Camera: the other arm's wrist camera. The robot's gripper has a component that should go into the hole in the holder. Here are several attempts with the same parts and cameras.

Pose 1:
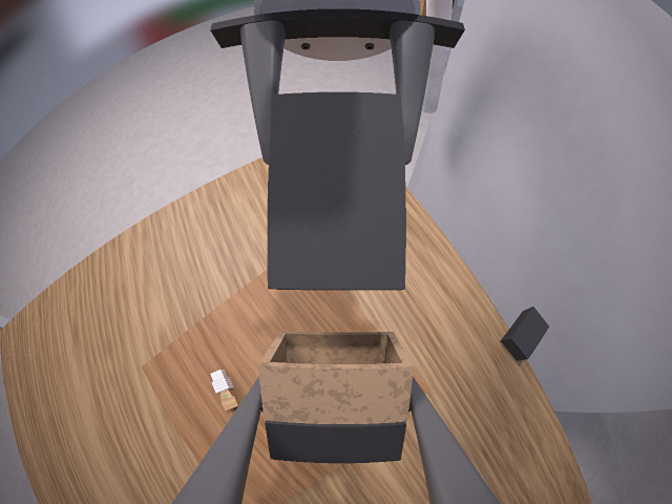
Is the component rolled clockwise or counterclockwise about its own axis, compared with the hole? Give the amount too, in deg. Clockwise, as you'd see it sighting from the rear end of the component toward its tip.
0.0°
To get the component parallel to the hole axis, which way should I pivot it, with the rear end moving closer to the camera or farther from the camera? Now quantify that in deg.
0.0°

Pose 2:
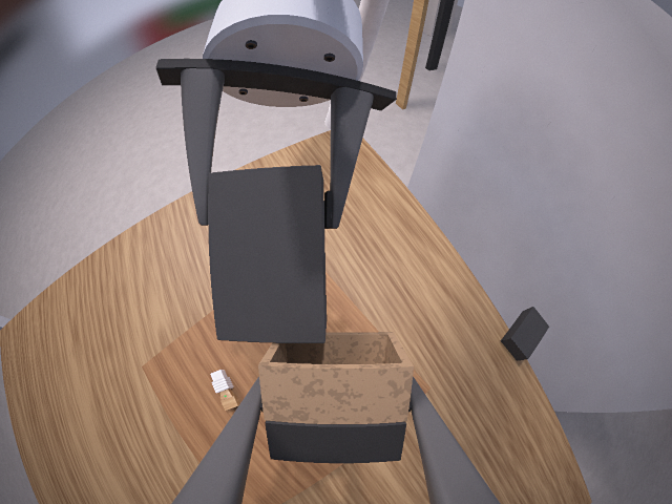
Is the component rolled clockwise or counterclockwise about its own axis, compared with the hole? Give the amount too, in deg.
1.0° counterclockwise
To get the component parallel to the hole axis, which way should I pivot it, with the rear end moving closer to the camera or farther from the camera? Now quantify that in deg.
1.1° farther

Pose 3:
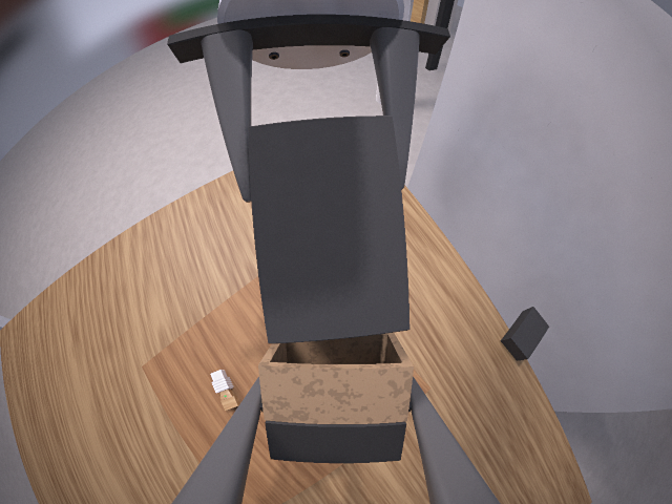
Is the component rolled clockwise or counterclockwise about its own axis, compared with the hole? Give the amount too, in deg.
3.2° counterclockwise
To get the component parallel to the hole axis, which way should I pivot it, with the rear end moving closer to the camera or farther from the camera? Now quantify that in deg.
2.0° farther

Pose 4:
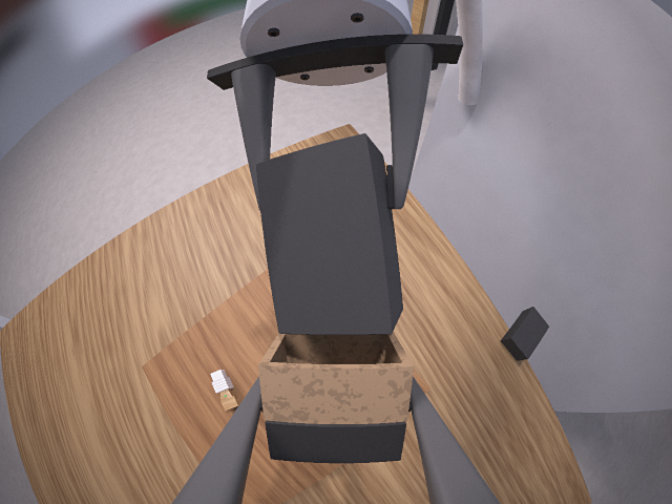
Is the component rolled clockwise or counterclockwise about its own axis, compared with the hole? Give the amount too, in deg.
20.4° clockwise
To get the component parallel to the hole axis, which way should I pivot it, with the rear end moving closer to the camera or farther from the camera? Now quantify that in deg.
0.1° closer
